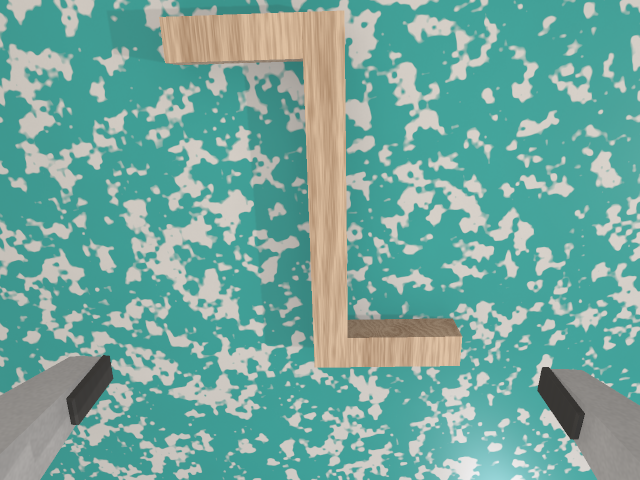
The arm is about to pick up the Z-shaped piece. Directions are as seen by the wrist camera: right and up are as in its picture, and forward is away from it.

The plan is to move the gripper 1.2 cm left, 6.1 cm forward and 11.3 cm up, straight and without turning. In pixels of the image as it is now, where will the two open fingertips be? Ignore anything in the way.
(157, 5) and (421, 9)

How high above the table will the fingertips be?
3.9 cm

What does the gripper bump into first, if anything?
Nothing
